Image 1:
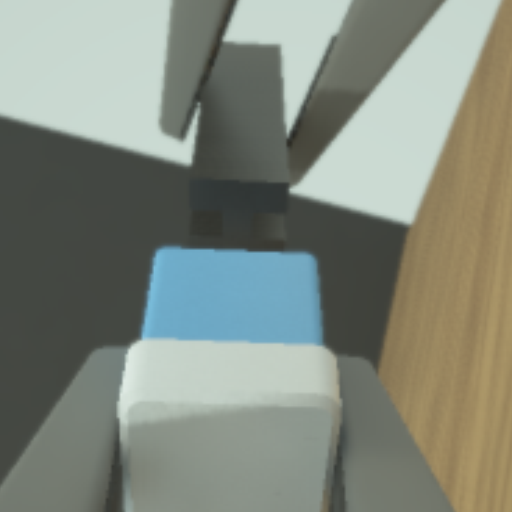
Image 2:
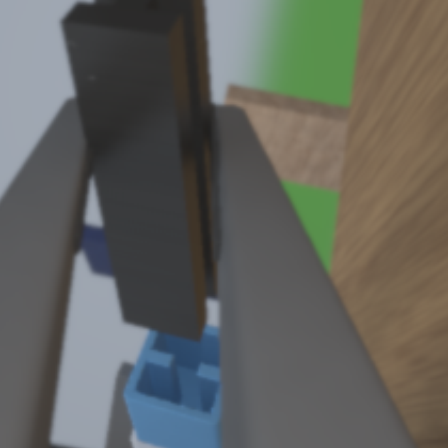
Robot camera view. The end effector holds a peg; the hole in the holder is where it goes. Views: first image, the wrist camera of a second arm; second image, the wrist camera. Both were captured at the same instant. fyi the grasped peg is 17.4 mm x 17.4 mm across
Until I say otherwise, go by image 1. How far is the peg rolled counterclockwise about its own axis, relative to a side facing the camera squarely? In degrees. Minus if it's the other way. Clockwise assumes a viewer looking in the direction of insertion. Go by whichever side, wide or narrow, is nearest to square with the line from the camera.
0
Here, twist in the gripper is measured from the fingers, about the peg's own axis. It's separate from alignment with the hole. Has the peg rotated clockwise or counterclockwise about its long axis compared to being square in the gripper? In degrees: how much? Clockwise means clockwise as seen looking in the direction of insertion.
Clockwise, 19°
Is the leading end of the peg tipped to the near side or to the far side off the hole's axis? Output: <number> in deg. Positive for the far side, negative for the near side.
-3
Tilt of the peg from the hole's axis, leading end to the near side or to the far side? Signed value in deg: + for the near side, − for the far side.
3
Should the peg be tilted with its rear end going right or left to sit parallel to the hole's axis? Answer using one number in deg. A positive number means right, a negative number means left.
0
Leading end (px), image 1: (237, 224)
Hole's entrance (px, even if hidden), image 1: (234, 314)
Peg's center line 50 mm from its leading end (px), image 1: (241, 119)
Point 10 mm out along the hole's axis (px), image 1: (235, 278)
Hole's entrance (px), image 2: (185, 364)
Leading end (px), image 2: (174, 299)
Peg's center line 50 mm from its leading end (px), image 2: (151, 128)
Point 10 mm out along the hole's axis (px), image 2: (181, 343)
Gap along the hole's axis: 27.7 mm
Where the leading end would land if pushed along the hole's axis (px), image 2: (185, 362)
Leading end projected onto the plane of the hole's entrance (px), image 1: (233, 316)
